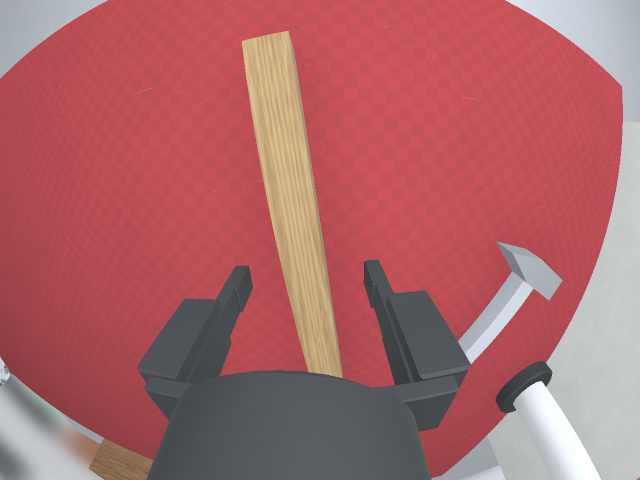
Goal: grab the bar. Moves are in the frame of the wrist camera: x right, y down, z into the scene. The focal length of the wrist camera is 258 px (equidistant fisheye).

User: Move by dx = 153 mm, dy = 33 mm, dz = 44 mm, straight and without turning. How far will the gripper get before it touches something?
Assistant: About 22 mm

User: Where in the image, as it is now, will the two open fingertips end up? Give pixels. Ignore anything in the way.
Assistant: [460, 305] and [515, 295]

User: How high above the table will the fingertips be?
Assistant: -2 mm

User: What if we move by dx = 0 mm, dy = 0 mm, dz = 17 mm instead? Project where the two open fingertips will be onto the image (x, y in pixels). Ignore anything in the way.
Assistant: [258, 272] and [359, 268]
